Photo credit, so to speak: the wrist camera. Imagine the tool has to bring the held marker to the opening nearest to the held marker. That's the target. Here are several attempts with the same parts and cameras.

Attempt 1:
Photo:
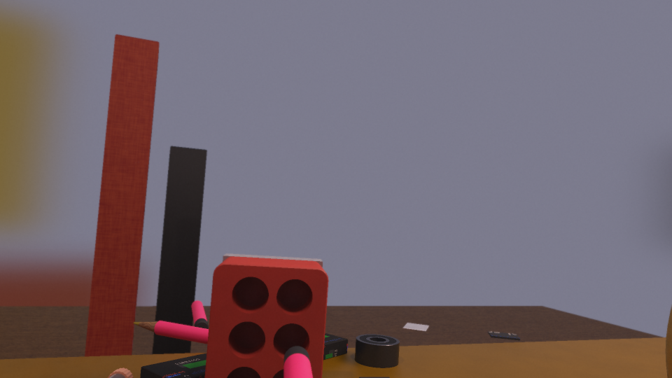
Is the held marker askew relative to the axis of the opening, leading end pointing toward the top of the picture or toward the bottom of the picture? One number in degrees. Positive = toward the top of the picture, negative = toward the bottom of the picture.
0
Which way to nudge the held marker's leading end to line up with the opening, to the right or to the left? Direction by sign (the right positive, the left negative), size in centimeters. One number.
-0.2
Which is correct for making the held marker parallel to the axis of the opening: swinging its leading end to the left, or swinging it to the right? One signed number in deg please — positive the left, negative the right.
0
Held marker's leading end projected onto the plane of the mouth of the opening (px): (294, 344)

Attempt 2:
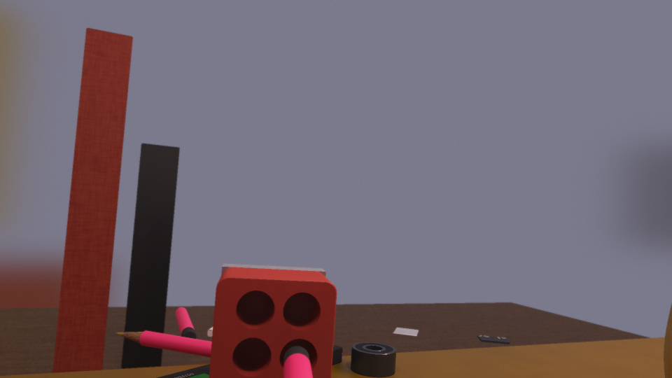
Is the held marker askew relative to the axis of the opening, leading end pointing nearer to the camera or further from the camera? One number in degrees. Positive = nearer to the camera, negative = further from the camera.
-1
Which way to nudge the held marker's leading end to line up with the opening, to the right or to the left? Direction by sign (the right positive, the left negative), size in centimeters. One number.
0.1
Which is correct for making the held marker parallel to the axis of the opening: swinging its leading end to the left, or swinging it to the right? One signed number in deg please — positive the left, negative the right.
3
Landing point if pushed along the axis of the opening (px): (294, 350)

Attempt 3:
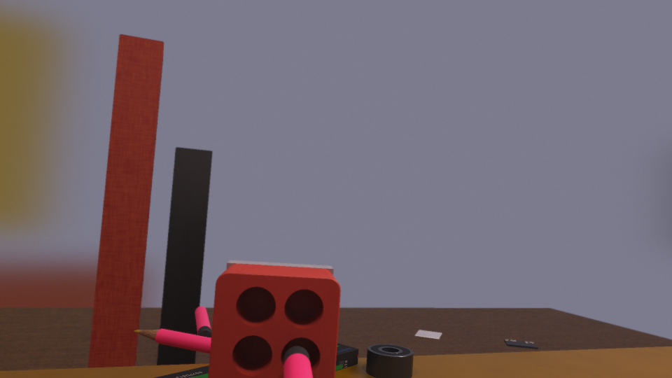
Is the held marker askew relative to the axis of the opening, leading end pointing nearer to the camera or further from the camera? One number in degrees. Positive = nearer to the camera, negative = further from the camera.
0
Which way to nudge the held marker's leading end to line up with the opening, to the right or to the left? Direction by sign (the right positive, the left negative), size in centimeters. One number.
0.2
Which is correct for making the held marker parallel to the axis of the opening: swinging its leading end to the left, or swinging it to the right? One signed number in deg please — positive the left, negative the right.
0
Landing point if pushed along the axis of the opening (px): (296, 355)

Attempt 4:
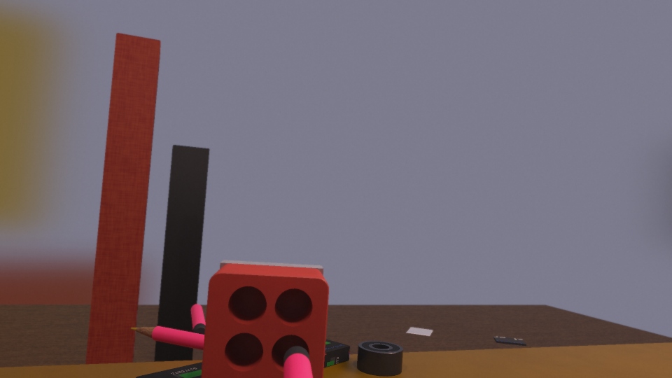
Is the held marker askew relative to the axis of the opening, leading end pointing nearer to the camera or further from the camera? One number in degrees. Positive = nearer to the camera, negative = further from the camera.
0
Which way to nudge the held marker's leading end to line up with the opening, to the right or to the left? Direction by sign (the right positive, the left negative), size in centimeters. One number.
-0.3
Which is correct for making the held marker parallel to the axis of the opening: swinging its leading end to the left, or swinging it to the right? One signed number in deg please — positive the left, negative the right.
0
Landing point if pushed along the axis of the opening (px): (295, 349)

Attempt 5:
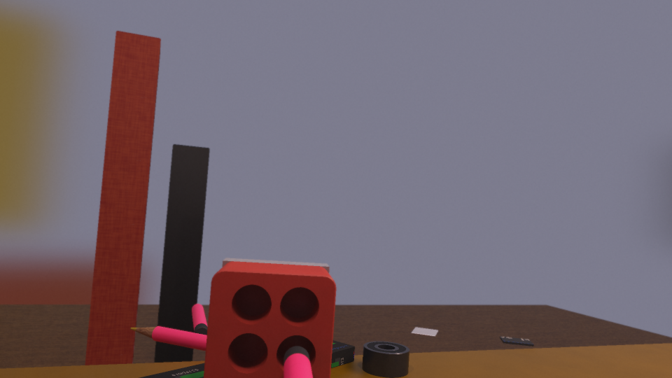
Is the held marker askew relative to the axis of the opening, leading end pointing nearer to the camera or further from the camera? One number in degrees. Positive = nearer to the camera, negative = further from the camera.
0
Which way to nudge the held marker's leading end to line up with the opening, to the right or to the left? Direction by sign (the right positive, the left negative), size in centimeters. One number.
0.0
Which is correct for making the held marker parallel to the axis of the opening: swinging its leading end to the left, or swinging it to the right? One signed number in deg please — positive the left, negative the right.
0
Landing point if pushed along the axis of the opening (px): (296, 355)

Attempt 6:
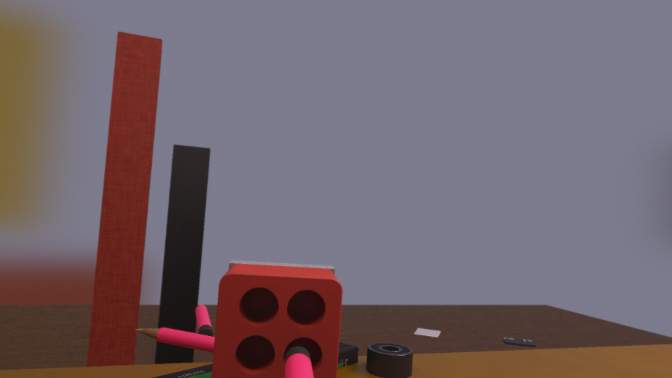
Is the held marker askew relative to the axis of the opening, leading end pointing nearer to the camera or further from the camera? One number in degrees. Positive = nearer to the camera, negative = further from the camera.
0
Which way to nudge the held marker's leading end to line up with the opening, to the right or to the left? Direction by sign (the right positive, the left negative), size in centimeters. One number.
0.3
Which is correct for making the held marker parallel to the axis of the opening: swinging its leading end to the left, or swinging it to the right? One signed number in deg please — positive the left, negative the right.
0
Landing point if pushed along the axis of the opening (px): (297, 353)

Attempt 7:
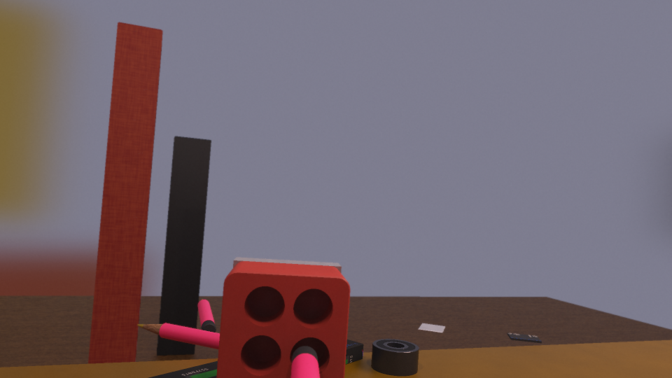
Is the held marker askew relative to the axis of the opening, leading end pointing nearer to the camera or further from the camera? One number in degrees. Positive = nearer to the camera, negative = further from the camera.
-1
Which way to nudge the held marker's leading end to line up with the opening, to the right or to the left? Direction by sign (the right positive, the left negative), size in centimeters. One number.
0.3
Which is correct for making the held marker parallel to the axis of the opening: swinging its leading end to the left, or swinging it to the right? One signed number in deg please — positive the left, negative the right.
2
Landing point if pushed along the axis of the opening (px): (304, 357)

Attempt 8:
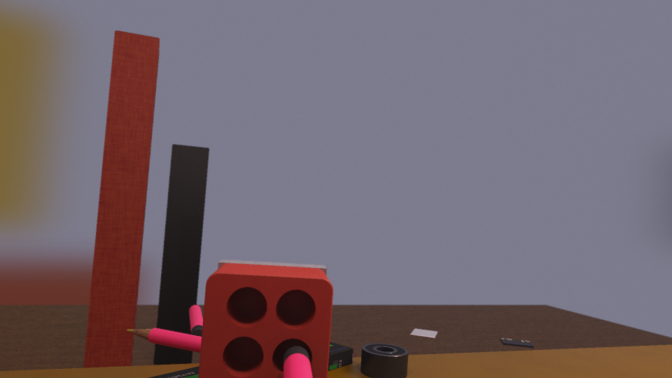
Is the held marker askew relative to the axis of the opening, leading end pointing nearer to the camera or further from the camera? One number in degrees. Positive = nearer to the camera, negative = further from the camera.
0
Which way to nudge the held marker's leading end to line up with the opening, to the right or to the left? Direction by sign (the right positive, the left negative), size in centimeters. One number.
-0.2
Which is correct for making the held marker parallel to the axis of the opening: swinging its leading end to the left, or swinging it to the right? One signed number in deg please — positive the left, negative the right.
0
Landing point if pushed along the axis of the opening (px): (296, 357)
